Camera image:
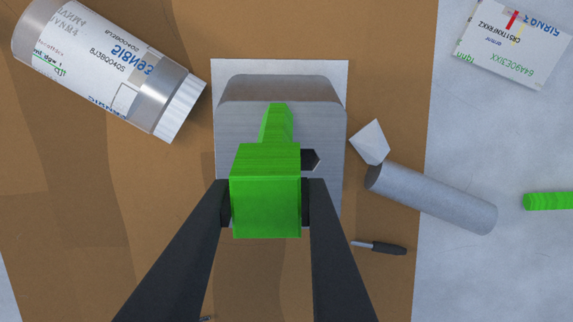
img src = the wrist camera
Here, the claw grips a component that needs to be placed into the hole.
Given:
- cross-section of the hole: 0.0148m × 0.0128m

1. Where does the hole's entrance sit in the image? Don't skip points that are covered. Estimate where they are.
(306, 160)
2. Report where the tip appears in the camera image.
(278, 115)
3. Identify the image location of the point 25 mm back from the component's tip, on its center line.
(276, 131)
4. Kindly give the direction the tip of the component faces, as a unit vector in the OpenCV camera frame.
[0.02, -0.37, 0.93]
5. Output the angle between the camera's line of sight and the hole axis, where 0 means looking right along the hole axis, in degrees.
23
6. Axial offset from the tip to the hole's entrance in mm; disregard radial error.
15.3 mm
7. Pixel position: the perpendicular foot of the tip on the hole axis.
(308, 171)
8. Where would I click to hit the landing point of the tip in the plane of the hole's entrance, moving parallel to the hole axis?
(278, 106)
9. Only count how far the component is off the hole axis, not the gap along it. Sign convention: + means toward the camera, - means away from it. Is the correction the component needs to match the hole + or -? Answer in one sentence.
The correction is -.
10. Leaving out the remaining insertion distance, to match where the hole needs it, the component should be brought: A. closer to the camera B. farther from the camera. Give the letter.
B
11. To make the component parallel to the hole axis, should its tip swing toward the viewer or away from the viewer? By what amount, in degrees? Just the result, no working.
0 deg
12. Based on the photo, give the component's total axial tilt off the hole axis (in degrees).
3
